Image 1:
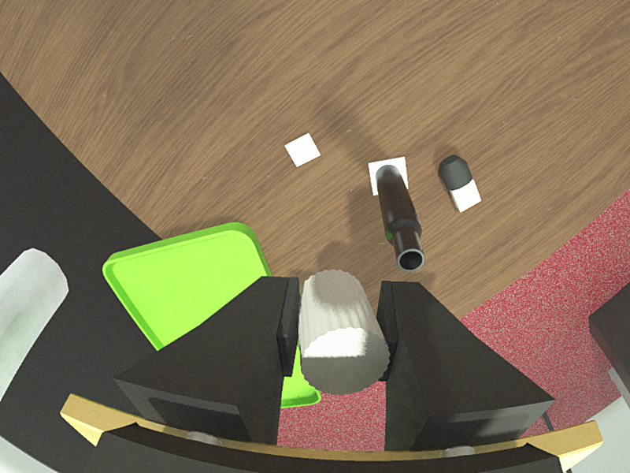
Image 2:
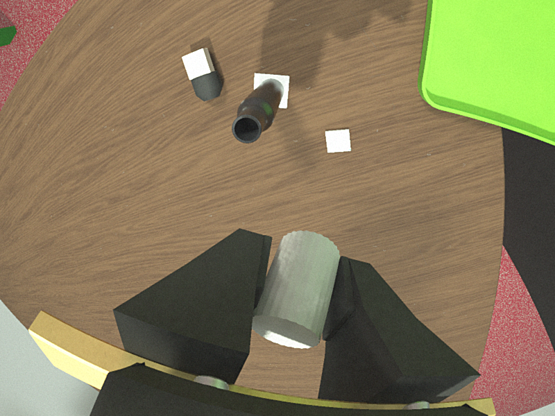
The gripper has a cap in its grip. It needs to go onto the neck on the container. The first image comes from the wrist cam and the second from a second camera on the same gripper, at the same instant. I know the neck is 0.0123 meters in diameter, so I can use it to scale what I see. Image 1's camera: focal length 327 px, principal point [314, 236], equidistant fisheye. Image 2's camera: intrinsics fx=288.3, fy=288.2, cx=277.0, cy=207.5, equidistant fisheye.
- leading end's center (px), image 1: [331, 299]
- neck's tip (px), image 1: [411, 260]
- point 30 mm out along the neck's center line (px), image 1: [422, 311]
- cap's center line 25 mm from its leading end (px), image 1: [344, 356]
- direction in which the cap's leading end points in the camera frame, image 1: [-0.07, -0.32, 0.94]
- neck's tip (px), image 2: [246, 129]
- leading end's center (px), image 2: [309, 252]
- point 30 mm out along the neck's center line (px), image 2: [228, 158]
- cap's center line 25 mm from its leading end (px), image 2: [286, 323]
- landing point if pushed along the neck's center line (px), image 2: [309, 185]
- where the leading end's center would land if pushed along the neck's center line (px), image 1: [336, 223]
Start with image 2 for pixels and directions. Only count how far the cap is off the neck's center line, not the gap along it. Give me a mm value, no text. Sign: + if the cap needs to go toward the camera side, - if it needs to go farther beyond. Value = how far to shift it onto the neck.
19.2
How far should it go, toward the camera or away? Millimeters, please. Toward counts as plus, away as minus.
+19.2 mm
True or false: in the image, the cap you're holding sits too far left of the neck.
False
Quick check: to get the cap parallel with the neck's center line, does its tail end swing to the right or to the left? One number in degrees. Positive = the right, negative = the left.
10.3
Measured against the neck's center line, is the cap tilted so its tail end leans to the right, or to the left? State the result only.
left
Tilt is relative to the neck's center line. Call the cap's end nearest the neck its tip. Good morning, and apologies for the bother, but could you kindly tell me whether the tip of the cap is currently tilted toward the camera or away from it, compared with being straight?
Toward
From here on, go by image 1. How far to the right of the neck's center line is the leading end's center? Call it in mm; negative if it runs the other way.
-28.3
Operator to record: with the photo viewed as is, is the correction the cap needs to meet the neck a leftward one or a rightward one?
Rightward
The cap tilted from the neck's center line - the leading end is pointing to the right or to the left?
left
